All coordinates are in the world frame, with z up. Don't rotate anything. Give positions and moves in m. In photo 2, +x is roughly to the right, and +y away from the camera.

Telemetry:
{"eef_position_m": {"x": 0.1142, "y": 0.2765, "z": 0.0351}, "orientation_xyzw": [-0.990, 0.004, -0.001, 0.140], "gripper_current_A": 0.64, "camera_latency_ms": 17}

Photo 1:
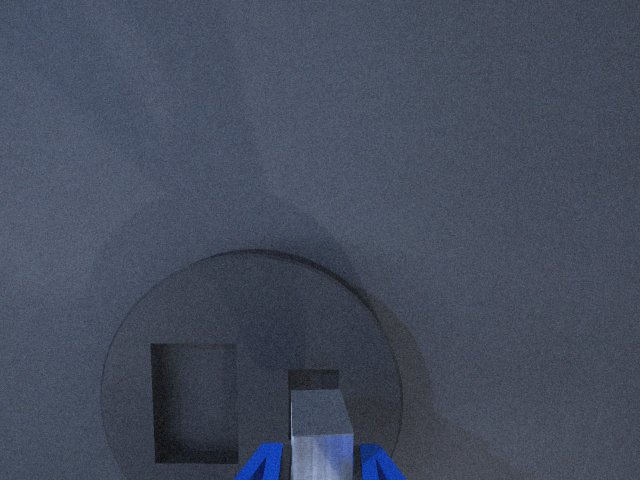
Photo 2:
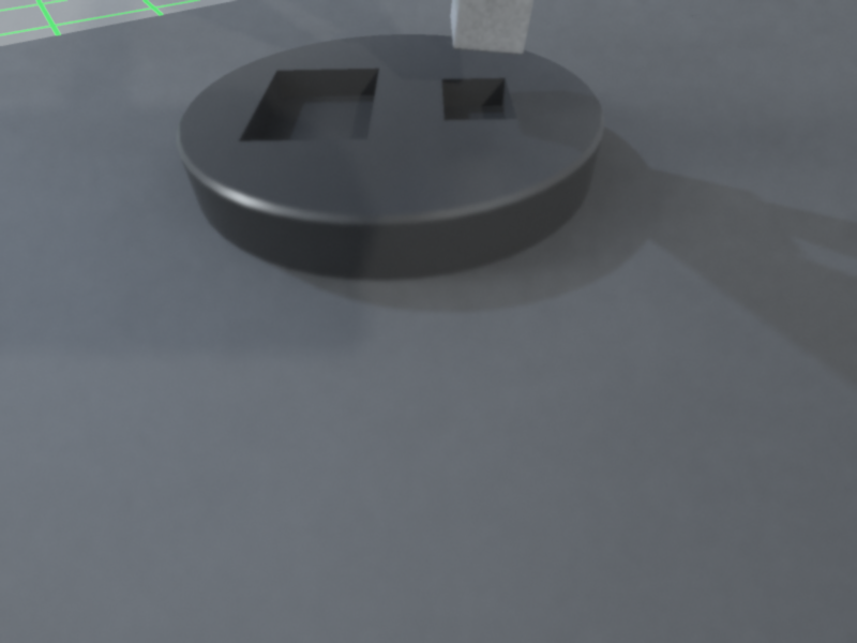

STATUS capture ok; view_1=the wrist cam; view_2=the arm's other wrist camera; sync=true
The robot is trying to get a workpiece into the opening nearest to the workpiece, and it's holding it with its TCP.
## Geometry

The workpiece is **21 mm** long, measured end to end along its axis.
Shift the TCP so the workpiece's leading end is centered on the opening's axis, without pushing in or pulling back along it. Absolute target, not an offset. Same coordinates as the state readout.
{"x": 0.1135, "y": 0.2760, "z": 0.0351}
